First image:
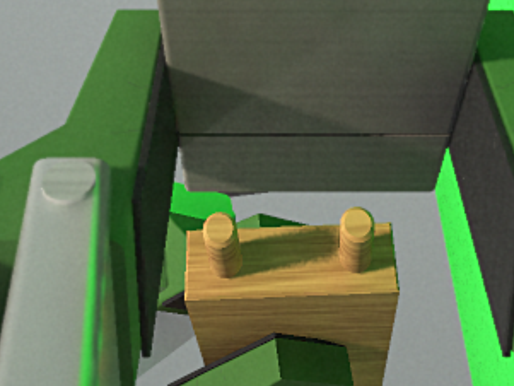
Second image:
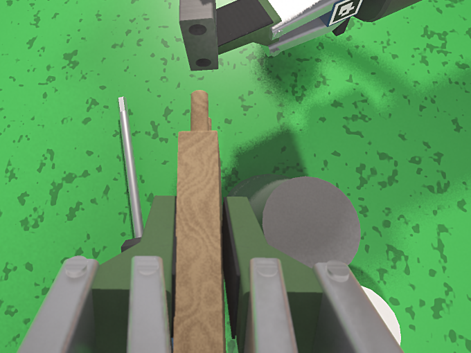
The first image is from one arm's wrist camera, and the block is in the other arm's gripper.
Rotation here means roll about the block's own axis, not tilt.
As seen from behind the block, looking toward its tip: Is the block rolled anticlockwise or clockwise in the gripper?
anticlockwise
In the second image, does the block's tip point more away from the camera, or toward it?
away
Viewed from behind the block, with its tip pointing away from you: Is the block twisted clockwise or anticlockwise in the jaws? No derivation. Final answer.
anticlockwise
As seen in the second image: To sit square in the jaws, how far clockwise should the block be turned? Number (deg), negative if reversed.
7
